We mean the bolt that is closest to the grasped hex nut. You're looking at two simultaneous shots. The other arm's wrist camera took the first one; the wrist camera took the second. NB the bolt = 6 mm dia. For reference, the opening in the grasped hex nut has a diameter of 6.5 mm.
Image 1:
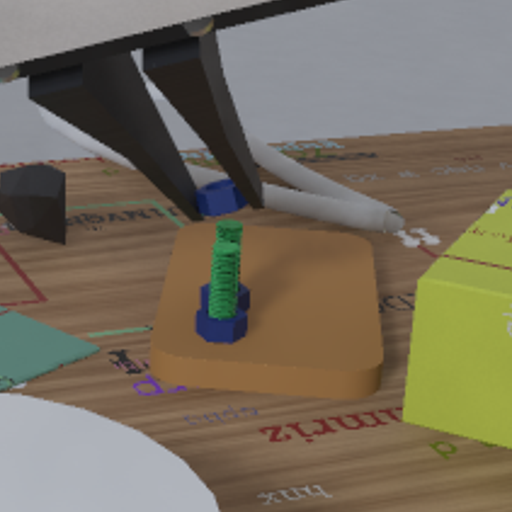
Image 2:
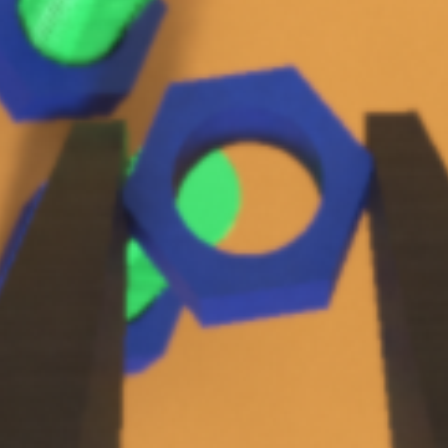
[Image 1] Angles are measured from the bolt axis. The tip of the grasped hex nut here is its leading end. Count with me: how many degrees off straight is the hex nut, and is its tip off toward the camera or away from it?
4.3 degrees, toward the camera.
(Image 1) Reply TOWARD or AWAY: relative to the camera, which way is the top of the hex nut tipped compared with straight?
AWAY
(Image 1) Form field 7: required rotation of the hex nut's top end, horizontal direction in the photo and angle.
Right, 17.7°
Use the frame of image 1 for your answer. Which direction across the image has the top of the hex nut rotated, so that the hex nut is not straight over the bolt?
Left
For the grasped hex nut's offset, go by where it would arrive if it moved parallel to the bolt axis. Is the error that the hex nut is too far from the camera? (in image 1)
No
